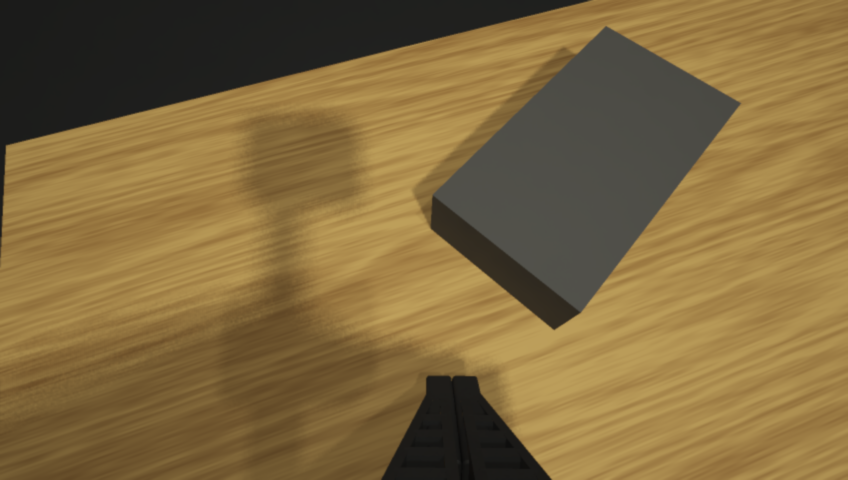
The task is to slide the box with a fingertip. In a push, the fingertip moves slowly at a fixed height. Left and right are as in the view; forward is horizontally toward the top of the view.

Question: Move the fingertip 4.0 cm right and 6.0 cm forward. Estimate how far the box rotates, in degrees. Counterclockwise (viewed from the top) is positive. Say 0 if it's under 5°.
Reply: 0
